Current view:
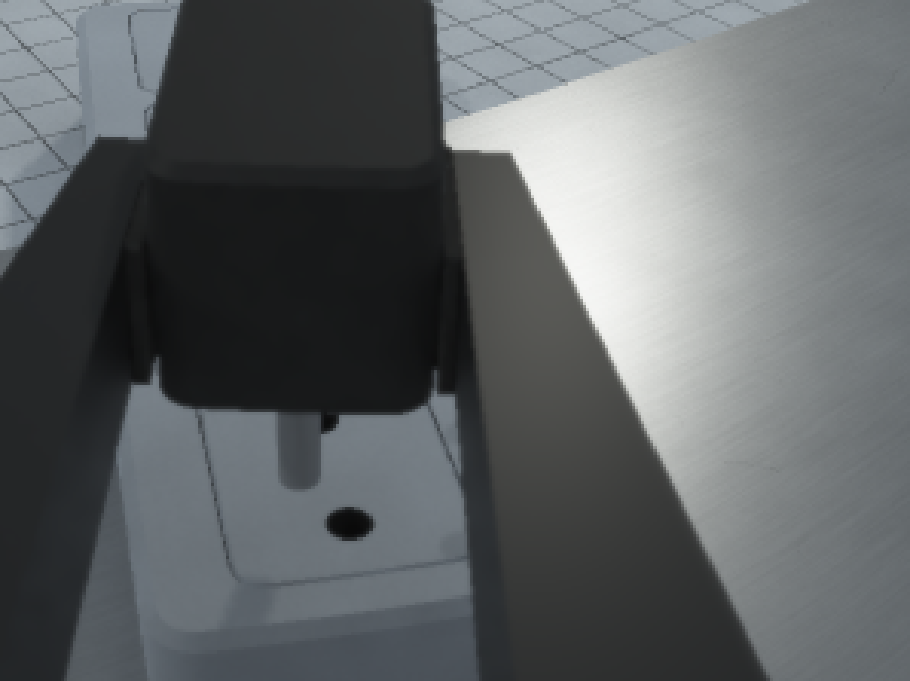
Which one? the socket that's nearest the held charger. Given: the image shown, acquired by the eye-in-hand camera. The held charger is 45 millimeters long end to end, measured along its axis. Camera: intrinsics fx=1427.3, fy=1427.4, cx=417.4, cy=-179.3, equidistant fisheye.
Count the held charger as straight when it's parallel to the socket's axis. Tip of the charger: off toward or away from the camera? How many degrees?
Away, 3.4°
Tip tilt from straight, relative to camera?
3.4° away from the camera.
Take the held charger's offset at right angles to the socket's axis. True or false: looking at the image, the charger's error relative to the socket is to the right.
False
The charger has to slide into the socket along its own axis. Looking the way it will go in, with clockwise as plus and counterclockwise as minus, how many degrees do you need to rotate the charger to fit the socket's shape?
-12.8°
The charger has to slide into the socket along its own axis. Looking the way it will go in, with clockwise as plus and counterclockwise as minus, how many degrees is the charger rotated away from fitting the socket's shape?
+12.8°
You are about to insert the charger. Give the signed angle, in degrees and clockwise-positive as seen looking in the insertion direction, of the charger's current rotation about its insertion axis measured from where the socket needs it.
+12.8°
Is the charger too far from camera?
No
